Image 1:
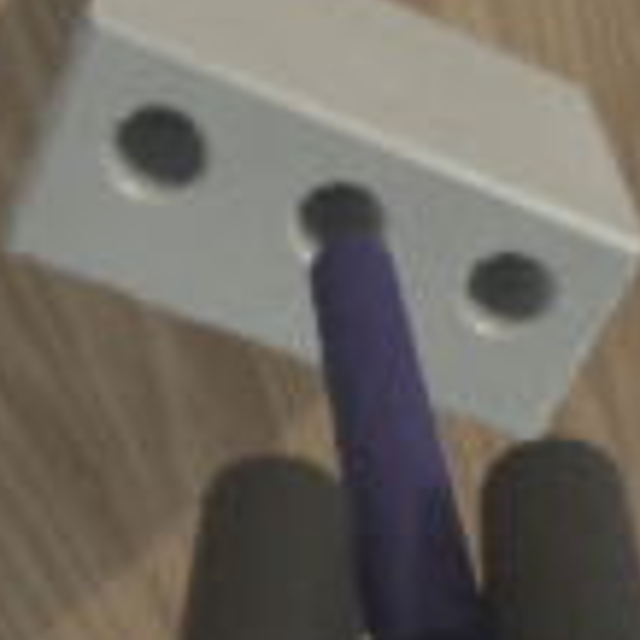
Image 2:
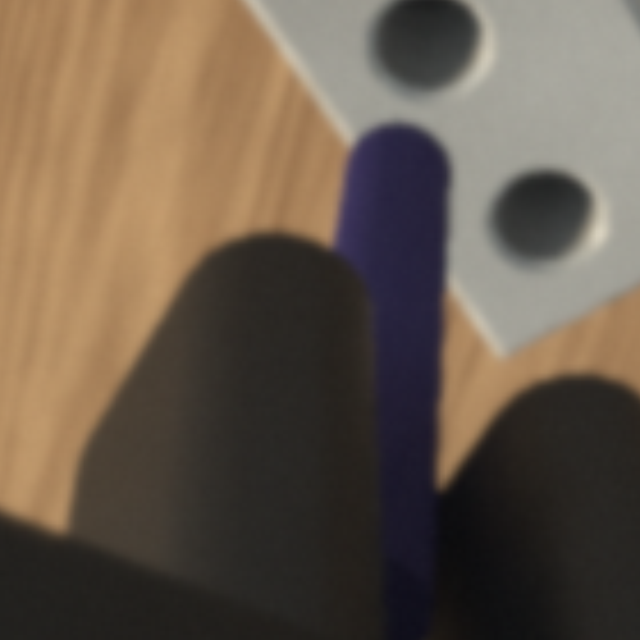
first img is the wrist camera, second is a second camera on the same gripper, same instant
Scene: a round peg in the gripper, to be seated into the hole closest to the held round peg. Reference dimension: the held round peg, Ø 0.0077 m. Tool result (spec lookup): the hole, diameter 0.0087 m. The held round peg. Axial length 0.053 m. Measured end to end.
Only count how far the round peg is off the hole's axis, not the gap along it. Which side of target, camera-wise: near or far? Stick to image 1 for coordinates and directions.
Near.
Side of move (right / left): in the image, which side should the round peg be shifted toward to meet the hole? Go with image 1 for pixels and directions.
Left
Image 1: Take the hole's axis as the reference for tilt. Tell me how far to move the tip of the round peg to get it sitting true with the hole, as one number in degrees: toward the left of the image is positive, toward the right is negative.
-4°
